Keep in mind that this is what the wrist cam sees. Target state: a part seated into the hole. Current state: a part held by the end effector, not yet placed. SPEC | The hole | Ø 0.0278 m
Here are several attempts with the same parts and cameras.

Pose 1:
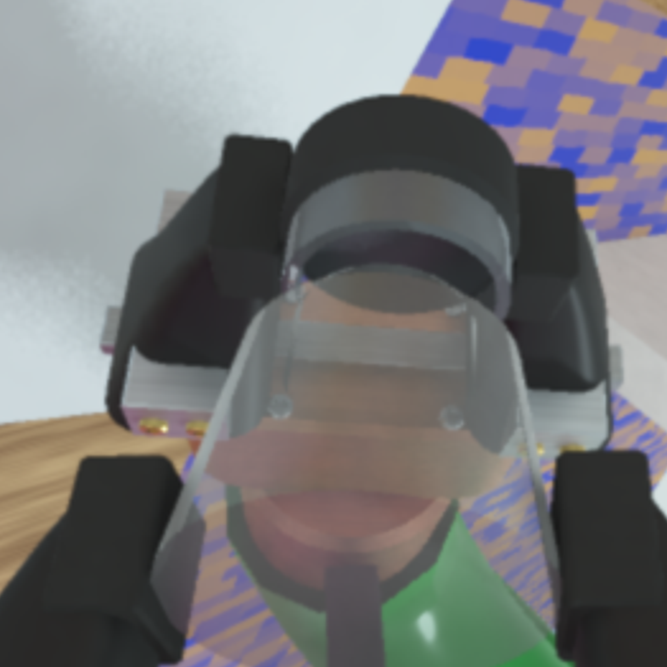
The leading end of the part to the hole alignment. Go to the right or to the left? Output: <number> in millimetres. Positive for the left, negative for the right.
-1

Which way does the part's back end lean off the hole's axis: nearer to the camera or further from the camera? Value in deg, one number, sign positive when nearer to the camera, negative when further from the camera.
5

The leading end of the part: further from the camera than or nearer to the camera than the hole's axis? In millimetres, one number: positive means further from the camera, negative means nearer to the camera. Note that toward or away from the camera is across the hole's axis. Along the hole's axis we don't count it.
2
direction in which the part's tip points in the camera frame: [0.00, -0.69, 0.73]
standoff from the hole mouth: 4 mm

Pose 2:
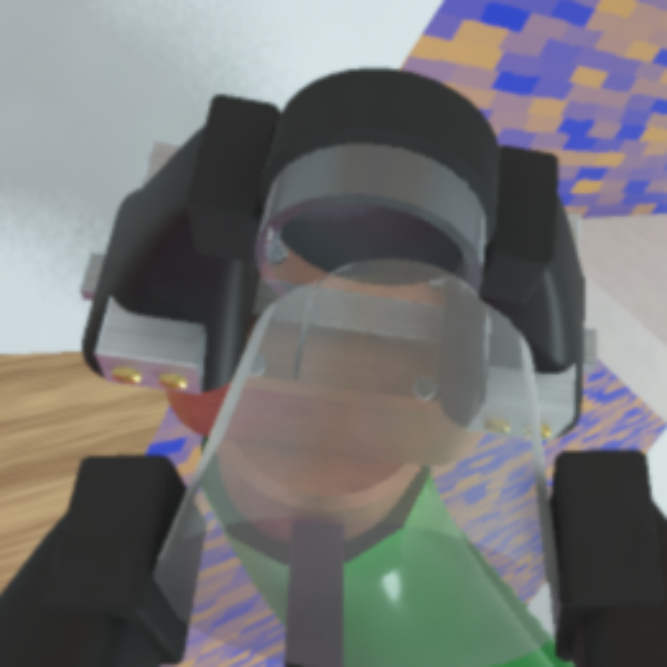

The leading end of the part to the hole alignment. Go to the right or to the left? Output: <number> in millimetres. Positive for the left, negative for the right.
5

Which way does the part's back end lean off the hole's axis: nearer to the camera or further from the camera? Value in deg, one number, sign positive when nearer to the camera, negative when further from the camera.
2
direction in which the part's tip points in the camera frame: [0.05, -0.75, 0.66]
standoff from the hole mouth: 7 mm

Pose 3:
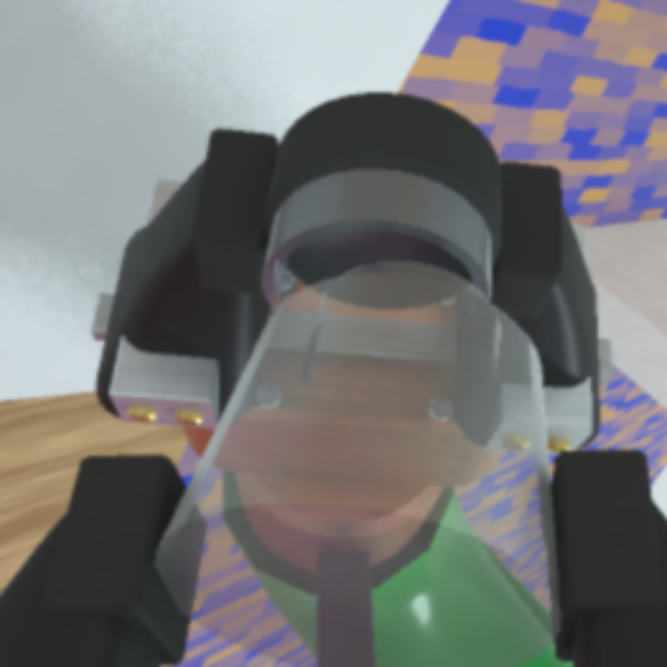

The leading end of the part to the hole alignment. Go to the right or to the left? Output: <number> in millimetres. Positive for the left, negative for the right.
5

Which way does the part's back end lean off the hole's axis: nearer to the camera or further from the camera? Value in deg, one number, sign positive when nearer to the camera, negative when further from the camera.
3

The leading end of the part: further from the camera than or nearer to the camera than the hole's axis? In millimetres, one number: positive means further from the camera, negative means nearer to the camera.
-1
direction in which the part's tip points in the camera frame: [0.09, -0.72, 0.69]
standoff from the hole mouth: 4 mm

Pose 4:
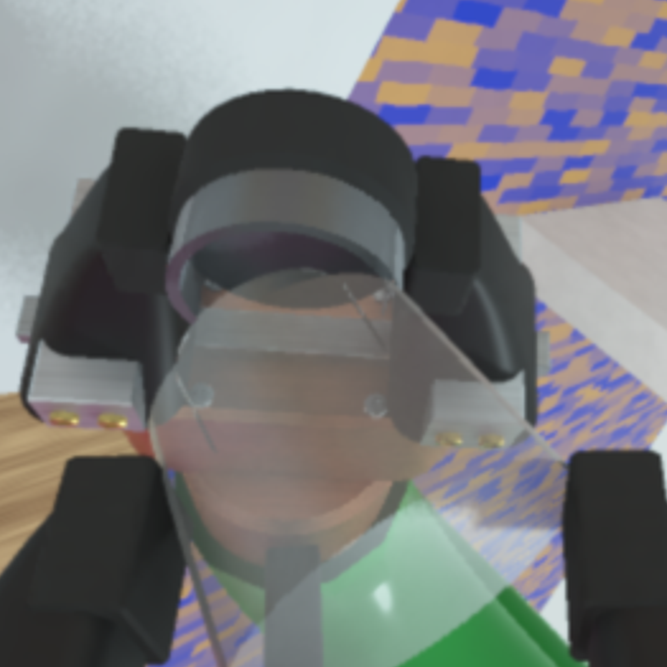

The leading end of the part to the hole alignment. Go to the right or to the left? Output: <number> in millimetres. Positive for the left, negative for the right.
-2
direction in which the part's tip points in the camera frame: [-0.53, -0.66, 0.53]
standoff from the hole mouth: 6 mm
